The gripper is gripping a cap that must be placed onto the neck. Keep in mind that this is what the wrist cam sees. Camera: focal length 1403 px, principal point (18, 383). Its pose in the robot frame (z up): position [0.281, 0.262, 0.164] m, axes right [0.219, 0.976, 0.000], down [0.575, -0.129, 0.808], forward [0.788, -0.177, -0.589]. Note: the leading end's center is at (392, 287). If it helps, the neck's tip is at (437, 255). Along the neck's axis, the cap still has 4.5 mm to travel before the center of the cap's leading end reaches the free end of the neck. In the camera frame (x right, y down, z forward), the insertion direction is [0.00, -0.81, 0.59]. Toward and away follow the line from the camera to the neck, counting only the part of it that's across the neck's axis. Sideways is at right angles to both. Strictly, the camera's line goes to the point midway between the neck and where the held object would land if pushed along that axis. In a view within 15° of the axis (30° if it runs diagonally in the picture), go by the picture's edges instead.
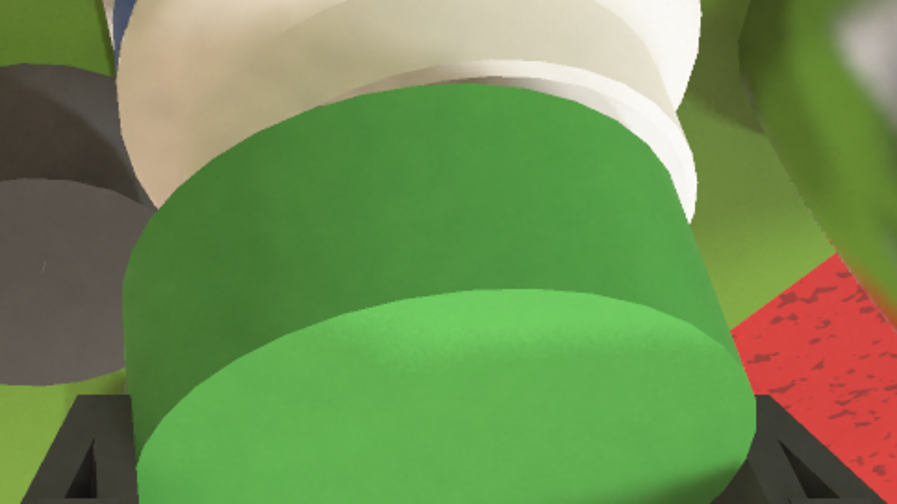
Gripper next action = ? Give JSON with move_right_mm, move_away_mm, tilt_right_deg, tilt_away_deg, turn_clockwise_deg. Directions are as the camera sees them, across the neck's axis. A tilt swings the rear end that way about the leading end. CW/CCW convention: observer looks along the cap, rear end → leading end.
{"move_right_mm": 4.8, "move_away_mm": 2.3, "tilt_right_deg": 0, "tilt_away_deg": 0, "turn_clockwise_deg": 0}

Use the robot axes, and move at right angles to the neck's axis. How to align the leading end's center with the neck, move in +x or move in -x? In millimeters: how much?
+x, 2 mm

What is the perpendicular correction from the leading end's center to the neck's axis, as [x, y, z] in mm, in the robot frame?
[1.7, 5.1, 0.0]

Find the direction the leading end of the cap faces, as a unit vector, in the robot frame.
[0.00, 0.00, -1.00]

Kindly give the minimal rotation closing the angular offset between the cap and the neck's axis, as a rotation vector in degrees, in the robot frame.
[0, 0, 0]

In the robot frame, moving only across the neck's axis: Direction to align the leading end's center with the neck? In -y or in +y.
+y
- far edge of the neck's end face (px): (462, 384)
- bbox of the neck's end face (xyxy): [202, 77, 688, 392]
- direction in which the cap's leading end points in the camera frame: [0.00, -0.81, 0.59]
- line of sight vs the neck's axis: 50.8 degrees
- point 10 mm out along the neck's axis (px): (456, 335)
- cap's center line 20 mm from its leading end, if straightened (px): (427, 460)
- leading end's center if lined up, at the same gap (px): (445, 290)
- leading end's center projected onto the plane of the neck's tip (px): (385, 252)
